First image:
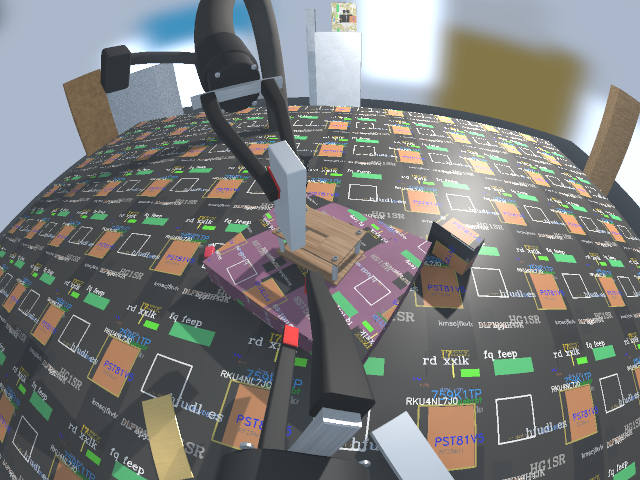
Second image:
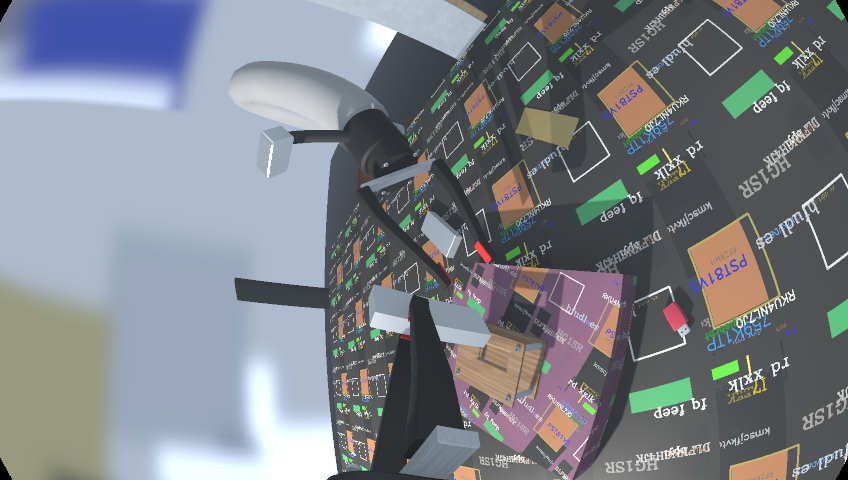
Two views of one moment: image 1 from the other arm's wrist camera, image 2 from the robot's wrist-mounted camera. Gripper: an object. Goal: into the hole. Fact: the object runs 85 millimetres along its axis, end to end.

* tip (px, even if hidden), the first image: [290, 234]
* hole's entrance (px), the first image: [307, 233]
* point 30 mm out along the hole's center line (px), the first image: [306, 207]
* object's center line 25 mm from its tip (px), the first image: [289, 216]
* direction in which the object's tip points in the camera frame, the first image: [-0.03, 0.55, 0.83]
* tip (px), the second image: [480, 327]
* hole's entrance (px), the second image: [492, 355]
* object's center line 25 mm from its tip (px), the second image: [452, 322]
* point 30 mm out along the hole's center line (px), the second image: [463, 359]
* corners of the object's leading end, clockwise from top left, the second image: [477, 310], [491, 335], [484, 346], [471, 321]
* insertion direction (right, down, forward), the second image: [0.85, 0.14, 0.50]
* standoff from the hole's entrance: 16.4 mm
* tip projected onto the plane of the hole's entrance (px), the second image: [496, 326]
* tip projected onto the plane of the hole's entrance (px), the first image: [292, 248]
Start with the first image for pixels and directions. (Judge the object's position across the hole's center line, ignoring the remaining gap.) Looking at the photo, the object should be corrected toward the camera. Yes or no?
No
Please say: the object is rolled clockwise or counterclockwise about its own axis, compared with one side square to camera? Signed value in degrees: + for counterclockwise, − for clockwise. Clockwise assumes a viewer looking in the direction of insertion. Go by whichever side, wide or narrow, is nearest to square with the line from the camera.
21
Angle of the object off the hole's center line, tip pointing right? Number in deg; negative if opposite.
-3
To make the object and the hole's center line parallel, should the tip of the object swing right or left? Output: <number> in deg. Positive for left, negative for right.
-3
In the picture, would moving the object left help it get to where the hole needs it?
No
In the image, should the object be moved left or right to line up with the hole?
Right
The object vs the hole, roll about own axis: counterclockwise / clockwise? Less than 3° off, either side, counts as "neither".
clockwise
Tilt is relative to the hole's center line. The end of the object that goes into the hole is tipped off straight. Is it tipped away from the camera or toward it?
away
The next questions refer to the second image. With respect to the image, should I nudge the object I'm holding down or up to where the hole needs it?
down
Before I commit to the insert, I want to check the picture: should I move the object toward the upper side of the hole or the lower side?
Move it toward the lower side in the picture.
